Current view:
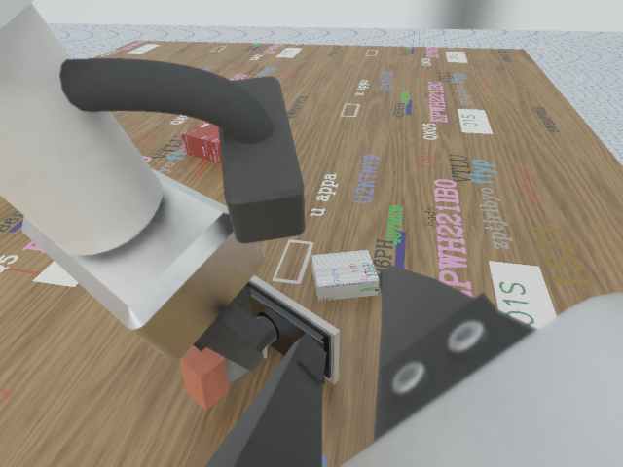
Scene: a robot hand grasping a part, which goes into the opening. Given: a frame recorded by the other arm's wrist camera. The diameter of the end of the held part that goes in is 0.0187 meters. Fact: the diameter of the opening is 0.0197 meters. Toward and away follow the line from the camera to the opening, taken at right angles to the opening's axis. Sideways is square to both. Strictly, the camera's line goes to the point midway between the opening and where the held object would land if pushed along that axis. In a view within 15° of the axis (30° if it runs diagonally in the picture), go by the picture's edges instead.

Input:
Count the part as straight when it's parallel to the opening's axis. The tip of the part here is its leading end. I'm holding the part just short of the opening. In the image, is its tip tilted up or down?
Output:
Down
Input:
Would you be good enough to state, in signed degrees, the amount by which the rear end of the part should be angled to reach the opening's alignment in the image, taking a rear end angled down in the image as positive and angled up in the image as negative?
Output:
+2°
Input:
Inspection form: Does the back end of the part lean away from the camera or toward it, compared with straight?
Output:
The back end leans 5° toward the camera.
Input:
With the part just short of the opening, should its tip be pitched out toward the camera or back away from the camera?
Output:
Out toward the camera
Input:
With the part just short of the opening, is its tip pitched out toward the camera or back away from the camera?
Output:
Back away from the camera
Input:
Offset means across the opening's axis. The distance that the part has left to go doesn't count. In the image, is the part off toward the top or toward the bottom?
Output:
Bottom
